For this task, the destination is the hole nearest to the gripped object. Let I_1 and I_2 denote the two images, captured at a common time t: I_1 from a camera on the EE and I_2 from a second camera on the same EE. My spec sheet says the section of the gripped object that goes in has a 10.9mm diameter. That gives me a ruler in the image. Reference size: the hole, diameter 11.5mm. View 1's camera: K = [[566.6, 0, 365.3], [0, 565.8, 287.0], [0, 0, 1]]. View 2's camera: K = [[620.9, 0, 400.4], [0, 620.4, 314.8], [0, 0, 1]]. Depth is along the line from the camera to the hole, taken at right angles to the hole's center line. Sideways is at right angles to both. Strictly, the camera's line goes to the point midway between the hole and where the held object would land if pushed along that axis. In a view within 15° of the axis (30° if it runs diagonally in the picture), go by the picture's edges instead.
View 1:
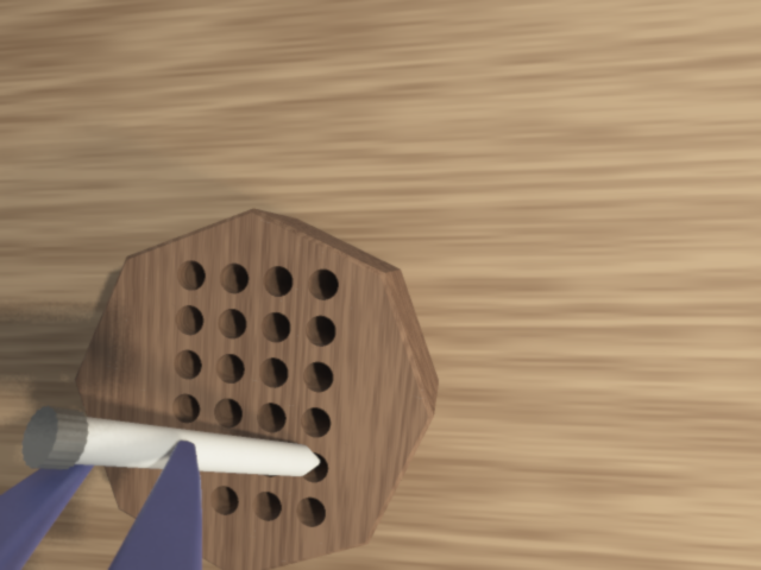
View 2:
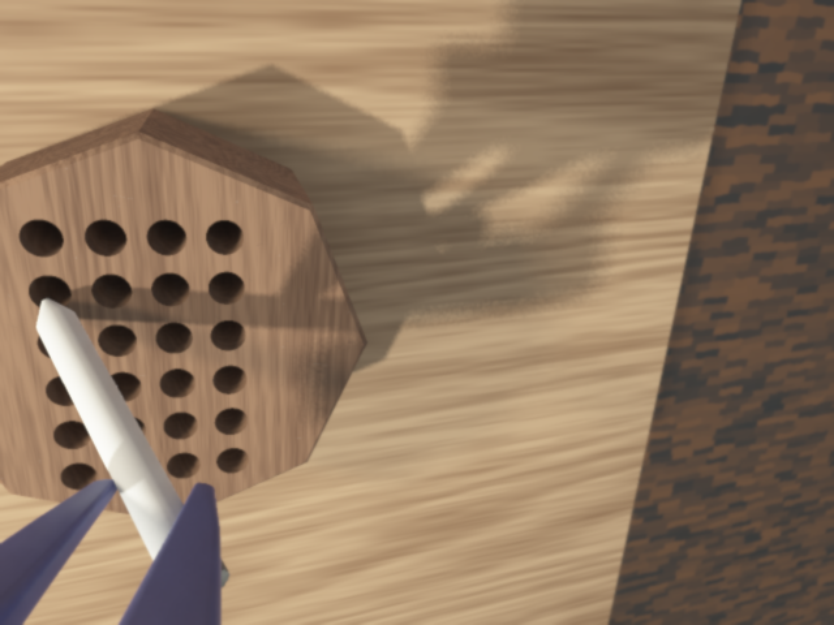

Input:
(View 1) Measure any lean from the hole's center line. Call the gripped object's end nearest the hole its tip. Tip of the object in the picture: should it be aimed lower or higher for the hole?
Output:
higher
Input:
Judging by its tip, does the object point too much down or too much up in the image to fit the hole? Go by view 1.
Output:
down
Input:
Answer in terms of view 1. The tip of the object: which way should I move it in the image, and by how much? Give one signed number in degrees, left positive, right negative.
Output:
23.4°
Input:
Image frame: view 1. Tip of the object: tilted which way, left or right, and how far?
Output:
23.4° to the right
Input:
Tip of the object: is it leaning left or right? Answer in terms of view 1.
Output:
Right.
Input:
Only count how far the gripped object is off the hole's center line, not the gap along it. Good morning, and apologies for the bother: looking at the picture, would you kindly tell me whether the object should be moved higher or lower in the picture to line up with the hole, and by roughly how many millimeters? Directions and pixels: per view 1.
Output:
Lower, by 3 mm
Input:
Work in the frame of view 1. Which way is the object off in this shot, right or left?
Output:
It's off to the right.
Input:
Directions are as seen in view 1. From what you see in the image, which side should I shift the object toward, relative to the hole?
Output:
The left
